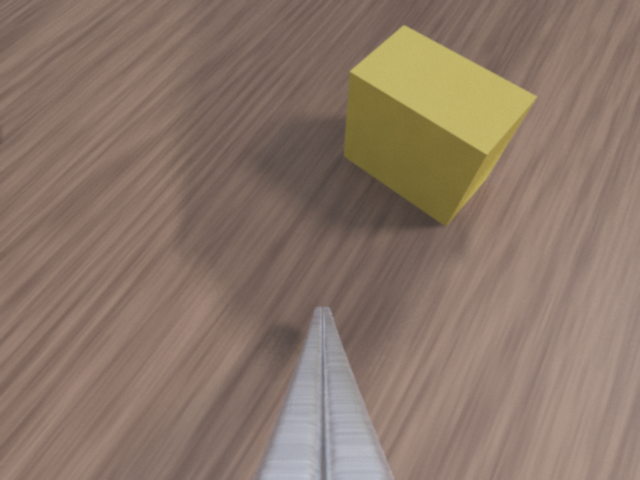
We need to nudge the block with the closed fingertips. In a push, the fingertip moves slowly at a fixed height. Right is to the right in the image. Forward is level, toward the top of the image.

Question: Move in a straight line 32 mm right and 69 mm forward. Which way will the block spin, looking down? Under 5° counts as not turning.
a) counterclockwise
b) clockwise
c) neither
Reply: b

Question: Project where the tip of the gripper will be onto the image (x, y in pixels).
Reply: [400, 147]

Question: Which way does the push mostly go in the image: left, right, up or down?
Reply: up

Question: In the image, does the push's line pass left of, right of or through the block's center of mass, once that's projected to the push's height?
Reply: Left of it

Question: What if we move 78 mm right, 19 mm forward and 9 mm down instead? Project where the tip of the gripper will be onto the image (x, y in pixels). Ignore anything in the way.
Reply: [532, 272]

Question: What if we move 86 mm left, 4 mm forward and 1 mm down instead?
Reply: [70, 303]

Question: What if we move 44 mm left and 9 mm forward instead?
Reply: [193, 289]

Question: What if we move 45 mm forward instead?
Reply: [322, 199]

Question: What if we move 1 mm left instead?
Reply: [320, 315]

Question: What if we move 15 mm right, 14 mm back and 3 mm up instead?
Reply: [371, 357]

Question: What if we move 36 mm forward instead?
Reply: [322, 220]

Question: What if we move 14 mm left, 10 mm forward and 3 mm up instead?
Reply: [280, 283]
